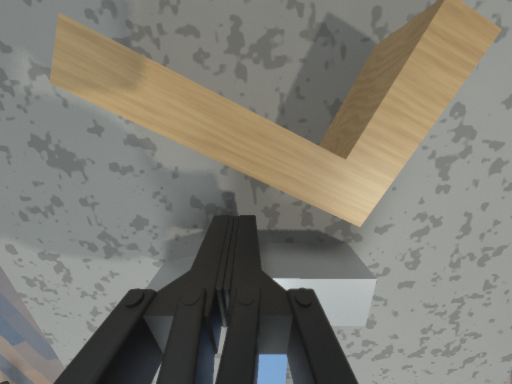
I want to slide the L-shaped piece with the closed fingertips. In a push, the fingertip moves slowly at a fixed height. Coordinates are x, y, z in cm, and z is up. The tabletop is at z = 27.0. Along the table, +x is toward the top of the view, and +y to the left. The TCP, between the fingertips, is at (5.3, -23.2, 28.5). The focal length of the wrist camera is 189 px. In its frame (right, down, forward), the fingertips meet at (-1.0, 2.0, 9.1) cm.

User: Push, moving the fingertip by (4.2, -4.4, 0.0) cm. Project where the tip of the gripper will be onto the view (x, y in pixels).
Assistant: (339, 142)

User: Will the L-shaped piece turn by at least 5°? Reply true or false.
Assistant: true
